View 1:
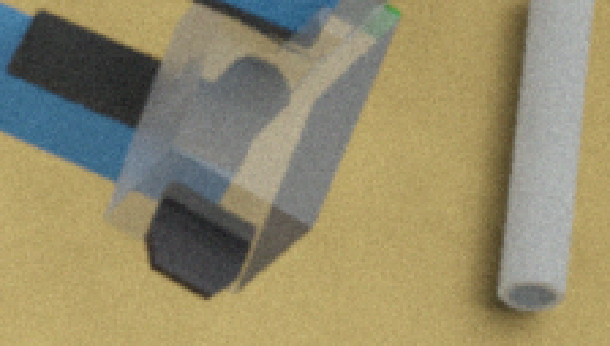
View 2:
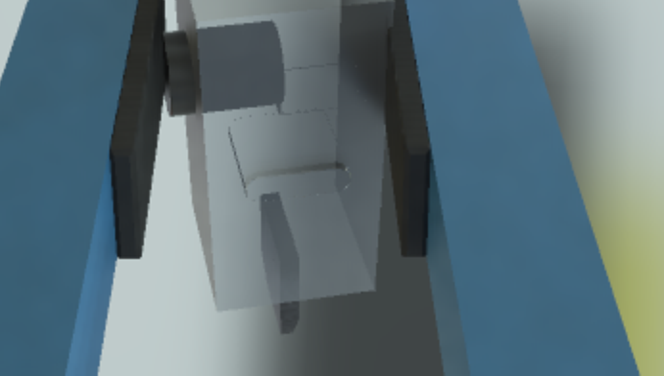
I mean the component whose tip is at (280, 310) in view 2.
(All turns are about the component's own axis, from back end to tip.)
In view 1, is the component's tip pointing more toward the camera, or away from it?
Toward

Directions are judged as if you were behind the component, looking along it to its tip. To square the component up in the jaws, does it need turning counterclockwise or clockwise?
Clockwise

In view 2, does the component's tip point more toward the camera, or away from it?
Away

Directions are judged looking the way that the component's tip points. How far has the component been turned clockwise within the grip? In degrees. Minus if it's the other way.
-11

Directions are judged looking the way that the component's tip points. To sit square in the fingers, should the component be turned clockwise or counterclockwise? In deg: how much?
11° clockwise
